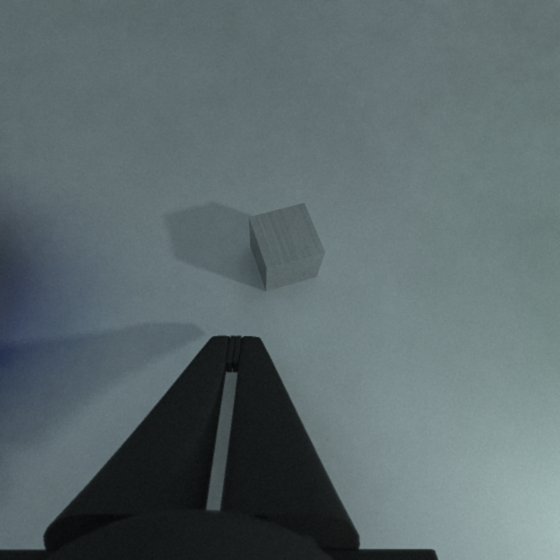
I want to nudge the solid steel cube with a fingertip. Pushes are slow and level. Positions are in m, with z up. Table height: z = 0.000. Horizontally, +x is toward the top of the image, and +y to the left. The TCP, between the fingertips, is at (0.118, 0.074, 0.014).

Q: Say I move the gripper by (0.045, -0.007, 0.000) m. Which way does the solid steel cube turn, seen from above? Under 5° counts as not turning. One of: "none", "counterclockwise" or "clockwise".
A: clockwise

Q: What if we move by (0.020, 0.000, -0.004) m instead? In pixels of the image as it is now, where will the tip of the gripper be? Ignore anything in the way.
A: (239, 291)
